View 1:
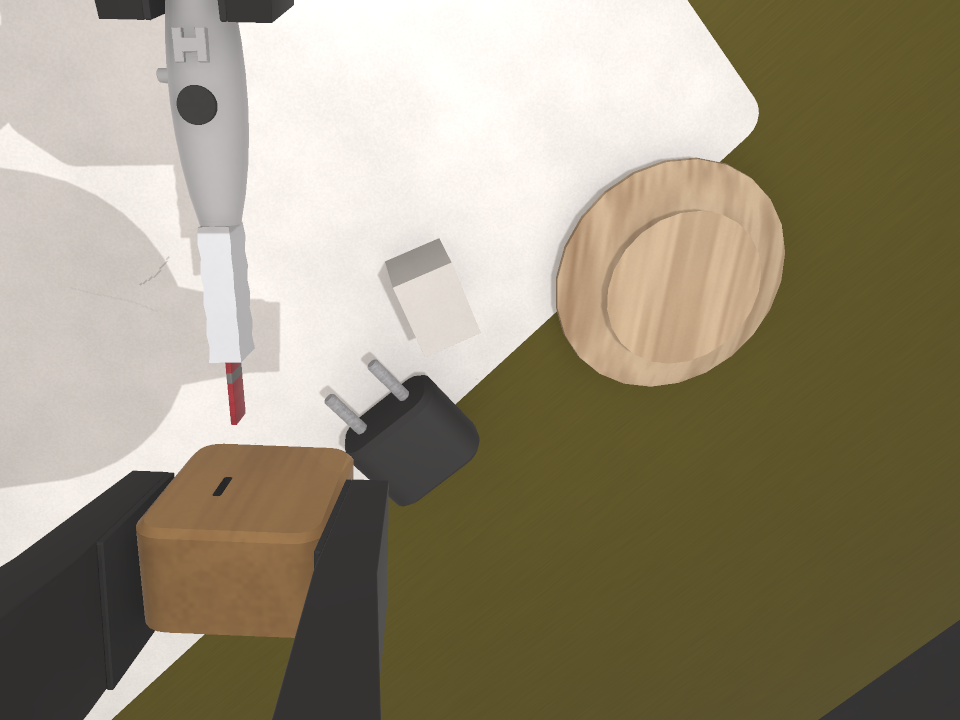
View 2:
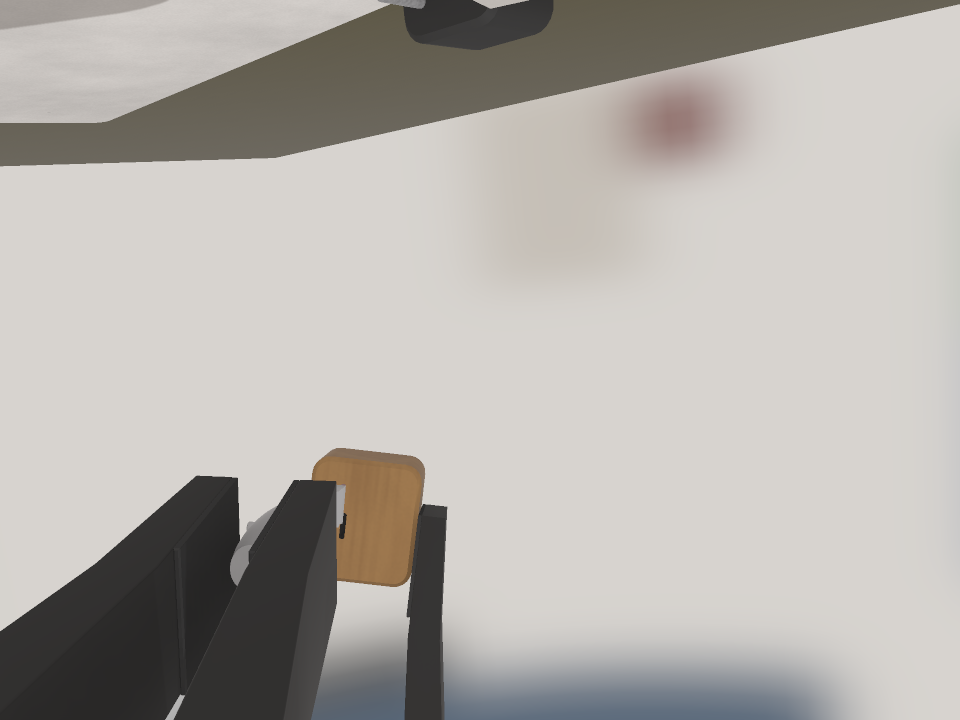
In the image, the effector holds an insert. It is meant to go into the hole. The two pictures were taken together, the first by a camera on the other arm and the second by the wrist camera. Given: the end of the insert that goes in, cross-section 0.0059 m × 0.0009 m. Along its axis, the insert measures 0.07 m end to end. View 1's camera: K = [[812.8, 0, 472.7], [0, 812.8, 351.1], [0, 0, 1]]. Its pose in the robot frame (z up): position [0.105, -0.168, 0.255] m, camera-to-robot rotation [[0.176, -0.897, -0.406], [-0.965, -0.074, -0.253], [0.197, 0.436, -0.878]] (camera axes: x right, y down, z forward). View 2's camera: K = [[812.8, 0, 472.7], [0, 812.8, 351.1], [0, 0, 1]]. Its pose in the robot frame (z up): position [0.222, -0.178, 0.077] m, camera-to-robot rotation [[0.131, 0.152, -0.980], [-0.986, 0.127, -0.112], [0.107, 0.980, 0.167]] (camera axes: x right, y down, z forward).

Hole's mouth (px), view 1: (222, 486)
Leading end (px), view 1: (238, 419)
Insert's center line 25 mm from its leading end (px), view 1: (224, 262)
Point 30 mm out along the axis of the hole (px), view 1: (210, 292)
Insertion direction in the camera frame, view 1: [-0.03, 0.95, 0.30]
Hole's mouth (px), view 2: (342, 526)
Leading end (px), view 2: (342, 496)
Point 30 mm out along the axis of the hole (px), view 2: (319, 560)
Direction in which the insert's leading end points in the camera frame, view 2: [0.04, 0.02, 1.00]
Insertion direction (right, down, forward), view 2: [0.00, -0.02, 1.00]
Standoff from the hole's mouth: 7.4 mm
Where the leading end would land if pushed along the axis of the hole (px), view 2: (347, 490)
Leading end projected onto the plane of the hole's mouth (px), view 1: (240, 461)

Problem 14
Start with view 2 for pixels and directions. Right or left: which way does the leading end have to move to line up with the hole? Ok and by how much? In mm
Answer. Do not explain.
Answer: Left, 1.2 mm

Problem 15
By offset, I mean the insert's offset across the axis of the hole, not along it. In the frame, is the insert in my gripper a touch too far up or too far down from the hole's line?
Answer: up

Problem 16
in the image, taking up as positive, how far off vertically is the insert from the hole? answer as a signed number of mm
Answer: +8.7 mm

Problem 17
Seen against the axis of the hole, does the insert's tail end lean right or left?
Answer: Left

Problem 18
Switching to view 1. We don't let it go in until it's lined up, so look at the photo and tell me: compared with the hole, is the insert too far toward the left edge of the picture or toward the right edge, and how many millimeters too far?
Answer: Toward the right edge, 3.0 mm
